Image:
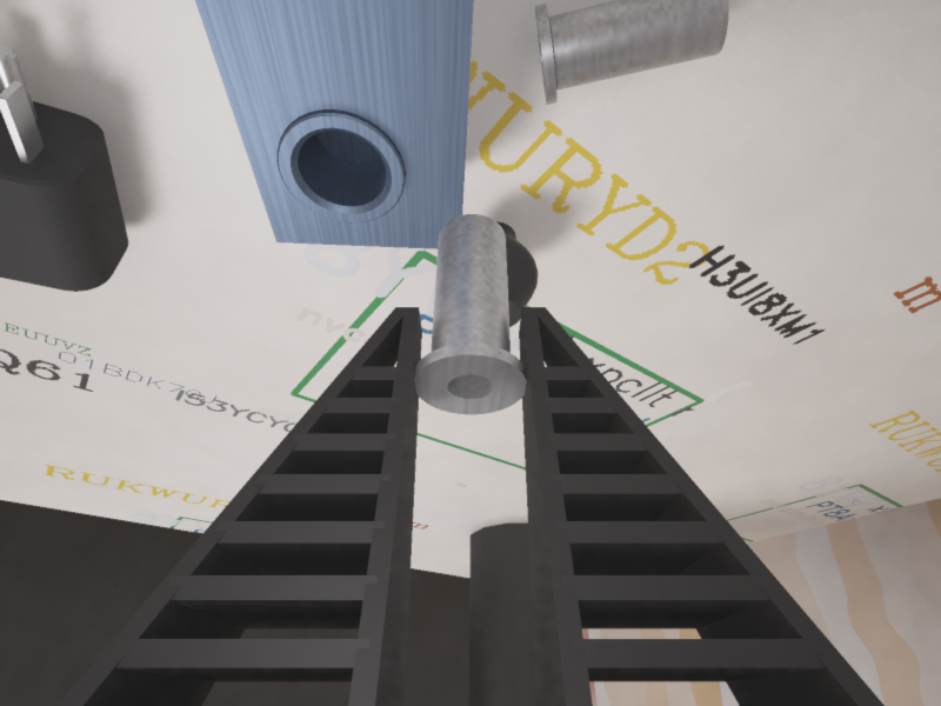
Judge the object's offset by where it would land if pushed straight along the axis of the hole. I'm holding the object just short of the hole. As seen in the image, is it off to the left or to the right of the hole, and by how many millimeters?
To the right, 26 mm
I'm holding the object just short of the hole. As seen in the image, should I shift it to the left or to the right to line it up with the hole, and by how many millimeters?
To the left, 26 mm
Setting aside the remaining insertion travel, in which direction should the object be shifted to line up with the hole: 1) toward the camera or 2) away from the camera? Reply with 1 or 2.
1
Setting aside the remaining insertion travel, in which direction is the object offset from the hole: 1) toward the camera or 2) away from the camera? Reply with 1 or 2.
2
